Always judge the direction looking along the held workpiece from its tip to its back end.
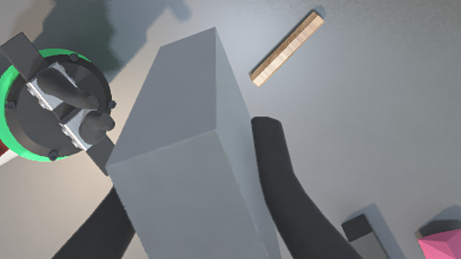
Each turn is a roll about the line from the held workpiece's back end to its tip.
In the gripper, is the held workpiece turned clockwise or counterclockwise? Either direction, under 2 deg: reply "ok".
Clockwise
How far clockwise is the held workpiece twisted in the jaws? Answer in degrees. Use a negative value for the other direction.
21
